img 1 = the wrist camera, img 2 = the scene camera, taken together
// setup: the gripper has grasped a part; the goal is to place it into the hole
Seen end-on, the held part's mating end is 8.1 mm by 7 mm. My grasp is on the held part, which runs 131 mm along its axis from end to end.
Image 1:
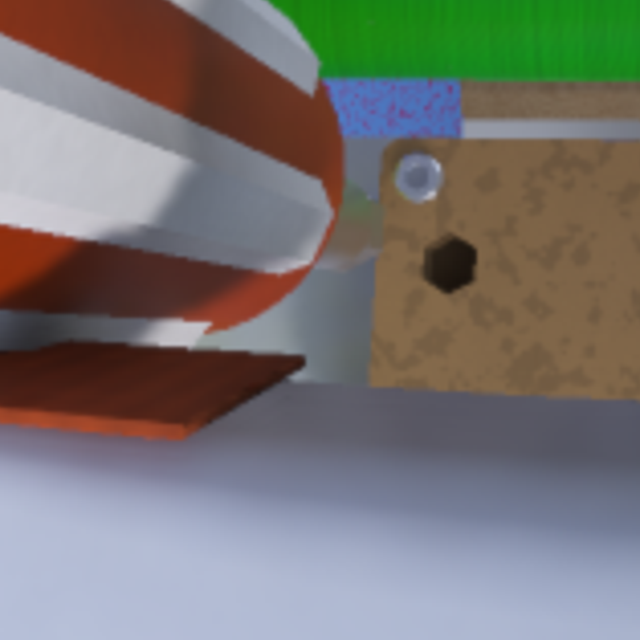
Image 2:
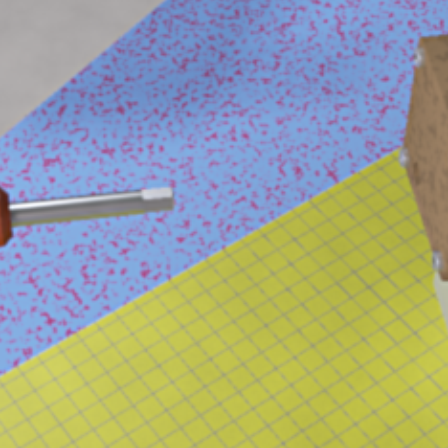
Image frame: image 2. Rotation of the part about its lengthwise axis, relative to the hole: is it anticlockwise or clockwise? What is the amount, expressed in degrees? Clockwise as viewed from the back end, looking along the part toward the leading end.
0.0 degrees
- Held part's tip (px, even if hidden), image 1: [347, 228]
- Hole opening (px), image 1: [449, 263]
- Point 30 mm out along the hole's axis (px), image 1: [419, 253]
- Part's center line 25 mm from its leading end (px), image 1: [290, 207]
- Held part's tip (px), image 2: [173, 198]
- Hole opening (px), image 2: [416, 173]
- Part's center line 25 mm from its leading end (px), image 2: [96, 206]
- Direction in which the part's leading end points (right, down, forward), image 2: [0.99, -0.10, 0.04]
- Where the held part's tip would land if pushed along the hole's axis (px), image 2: [416, 173]
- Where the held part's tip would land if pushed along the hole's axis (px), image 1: [449, 263]
